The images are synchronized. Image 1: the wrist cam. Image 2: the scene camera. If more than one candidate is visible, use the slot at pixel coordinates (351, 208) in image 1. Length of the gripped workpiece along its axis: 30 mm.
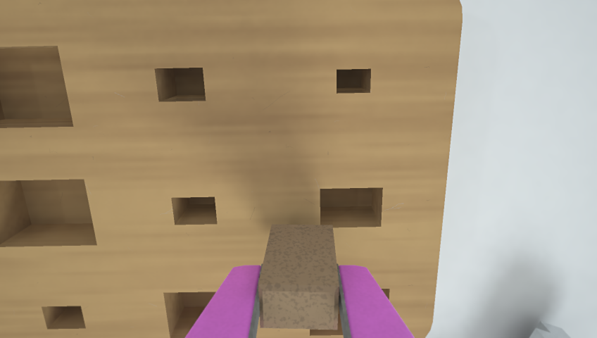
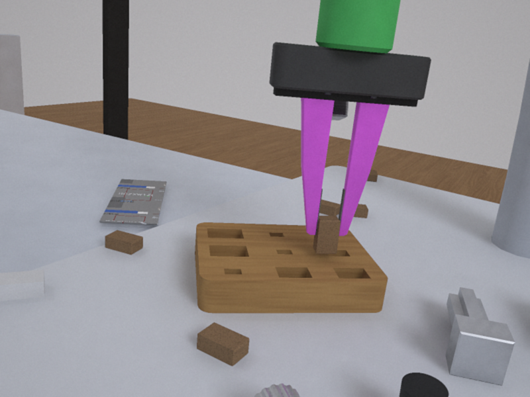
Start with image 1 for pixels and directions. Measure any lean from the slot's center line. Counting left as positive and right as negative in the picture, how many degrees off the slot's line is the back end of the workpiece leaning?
2.1°
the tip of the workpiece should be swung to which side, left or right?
left
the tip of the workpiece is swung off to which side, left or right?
right
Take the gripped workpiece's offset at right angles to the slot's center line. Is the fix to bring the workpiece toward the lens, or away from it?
Toward the lens, 6 mm.
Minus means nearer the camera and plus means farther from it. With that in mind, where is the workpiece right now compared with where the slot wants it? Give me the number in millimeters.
+6 mm
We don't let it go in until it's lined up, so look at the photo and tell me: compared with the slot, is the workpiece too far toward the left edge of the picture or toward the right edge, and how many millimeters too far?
Toward the left edge, 16 mm
